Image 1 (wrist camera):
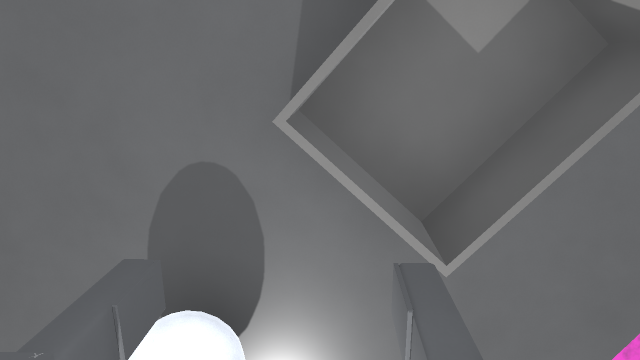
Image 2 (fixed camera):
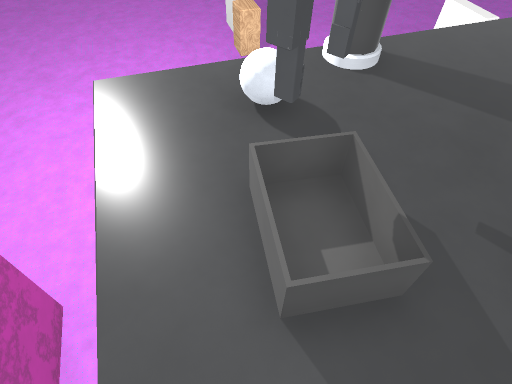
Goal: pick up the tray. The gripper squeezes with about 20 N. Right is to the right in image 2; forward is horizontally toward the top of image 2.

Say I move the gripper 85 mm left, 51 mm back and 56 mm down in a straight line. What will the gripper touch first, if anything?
Nothing
